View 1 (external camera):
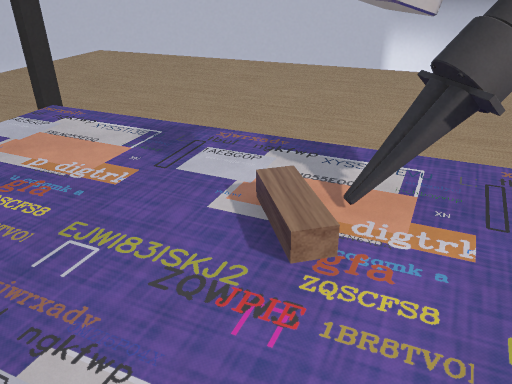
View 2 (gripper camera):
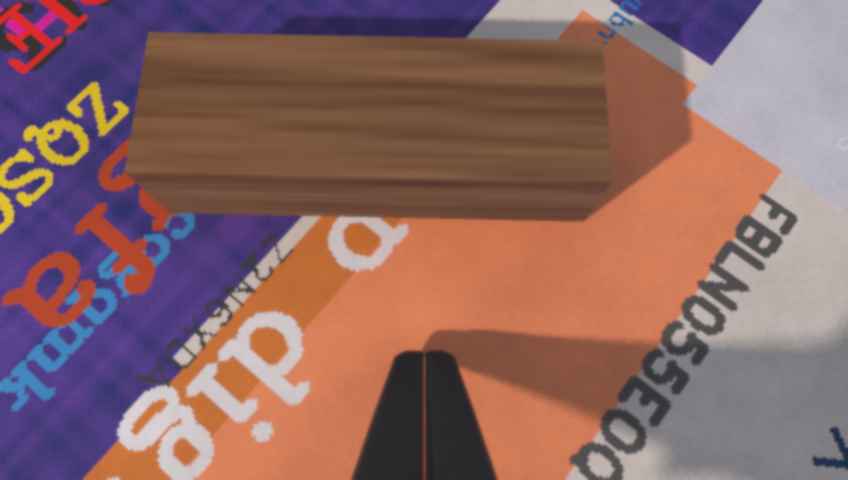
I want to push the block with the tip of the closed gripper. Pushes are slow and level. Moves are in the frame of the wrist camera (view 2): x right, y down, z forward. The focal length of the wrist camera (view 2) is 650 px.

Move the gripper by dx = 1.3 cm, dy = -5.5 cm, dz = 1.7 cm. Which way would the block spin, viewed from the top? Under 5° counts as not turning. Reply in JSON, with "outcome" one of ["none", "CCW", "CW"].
{"outcome": "CCW"}
